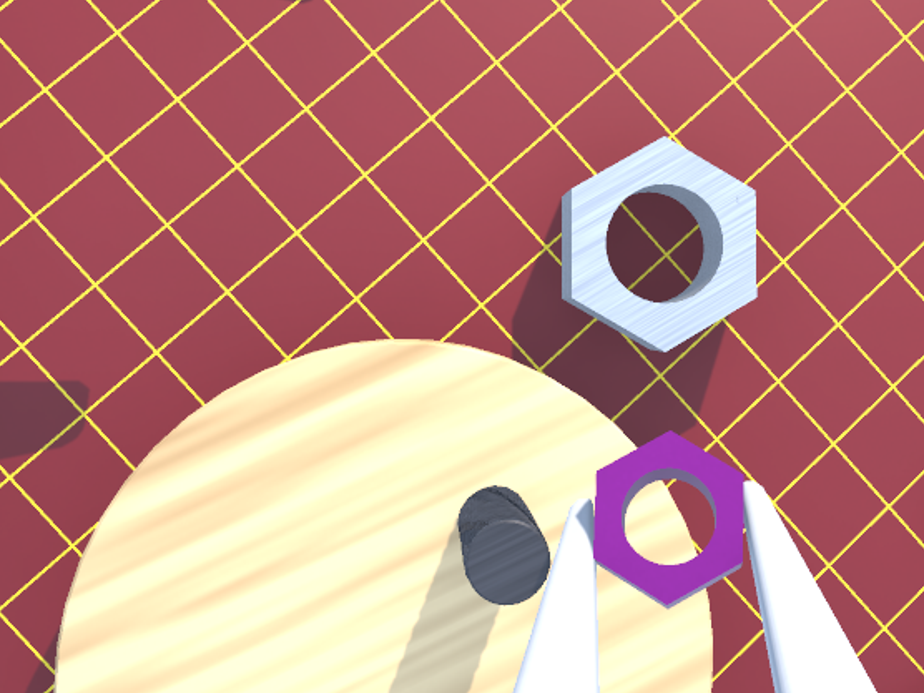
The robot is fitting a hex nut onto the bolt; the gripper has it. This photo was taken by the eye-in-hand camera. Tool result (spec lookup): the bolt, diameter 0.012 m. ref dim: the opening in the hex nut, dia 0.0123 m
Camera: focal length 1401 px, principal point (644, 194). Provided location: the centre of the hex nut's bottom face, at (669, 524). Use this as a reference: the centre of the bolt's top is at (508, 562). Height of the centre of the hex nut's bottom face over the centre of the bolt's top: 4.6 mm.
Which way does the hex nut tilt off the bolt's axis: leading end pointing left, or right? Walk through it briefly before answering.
Leading end at (669, 524)
10 mm back along its center line: (668, 516)
If it were straight, that would be at (683, 536)
The difference has a component of 13.6 px left
At about 7.61 px/mm, that's 13.6 / 7.61 = 1.8 mm
Its tail end leans asin(1.8 / 10) = 10° that way, so its leading end points right
Final answer: right

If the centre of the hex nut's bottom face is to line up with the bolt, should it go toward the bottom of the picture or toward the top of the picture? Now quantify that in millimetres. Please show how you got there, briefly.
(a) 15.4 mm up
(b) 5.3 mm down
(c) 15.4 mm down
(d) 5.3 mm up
Leading end at (669, 524), bolt at (508, 562)
Gap along the axis ≈ 4.6 mm
Pushed straight on, it lands at (664, 519)
Its miss has a component of 39.2 px toward the top of the picture
Scale that way ≈ 7.37 px/mm
Offset = 39.2 / 7.37 = 5.3 mm
Final answer: b

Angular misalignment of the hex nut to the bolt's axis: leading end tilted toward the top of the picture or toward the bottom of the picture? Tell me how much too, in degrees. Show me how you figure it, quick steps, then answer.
Leading end at (669, 524)
10 mm back along its center line: (668, 516)
If it were straight, that would be at (683, 536)
The difference has a component of 19.9 px toward the top of the picture
At about 7.86 px/mm, that's 19.9 / 7.86 = 2.5 mm
Its tail end leans asin(2.5 / 10) = 14° that way, so its leading end points toward the bottom of the picture
Final answer: 14° down

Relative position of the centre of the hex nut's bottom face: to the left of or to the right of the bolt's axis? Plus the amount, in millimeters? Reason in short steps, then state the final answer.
Leading end at (669, 524), bolt at (508, 562)
Gap along the axis ≈ 4.6 mm
Pushed straight on, it lands at (664, 519)
Its miss has a component of 155.9 px right
Scale that way ≈ 7.2 px/mm
Offset = 155.9 / 7.2 = 21.7 mm
Final answer: 21.7 mm right
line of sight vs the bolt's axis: 11°
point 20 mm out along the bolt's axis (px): (517, 591)
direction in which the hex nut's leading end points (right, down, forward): [0.03, 0.33, 0.94]
